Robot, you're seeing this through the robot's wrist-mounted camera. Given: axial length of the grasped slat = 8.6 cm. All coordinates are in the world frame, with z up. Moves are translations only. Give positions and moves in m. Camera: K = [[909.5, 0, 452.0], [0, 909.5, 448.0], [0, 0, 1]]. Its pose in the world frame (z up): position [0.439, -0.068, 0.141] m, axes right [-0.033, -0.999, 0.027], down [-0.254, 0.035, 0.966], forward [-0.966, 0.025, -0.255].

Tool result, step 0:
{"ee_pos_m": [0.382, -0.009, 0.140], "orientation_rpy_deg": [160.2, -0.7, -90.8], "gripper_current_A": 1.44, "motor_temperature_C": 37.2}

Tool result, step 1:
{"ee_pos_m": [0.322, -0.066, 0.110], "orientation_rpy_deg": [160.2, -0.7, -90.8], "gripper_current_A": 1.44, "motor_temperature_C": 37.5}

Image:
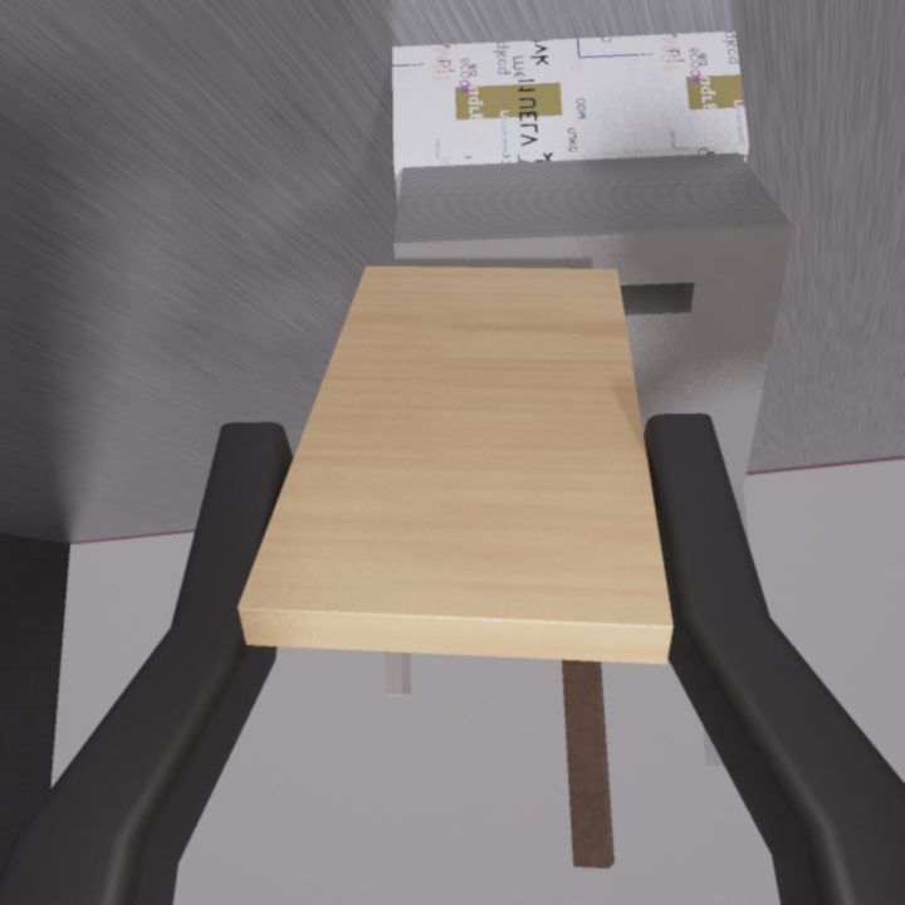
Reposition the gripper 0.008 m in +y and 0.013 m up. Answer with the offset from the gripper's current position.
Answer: [0.000, 0.008, 0.013]
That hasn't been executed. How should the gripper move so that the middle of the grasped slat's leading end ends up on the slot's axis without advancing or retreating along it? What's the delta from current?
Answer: [-0.008, -0.017, 0.007]
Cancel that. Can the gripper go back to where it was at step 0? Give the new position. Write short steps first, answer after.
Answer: Now at [0.322, -0.066, 0.110]
Move by [0.060, 0.057, 0.030]
x: 0.322 + 0.060 = 0.382
y: -0.066 + 0.057 = -0.009
z: 0.110 + 0.030 = 0.140
Answer: [0.382, -0.009, 0.140]
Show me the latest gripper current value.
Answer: 1.44 A
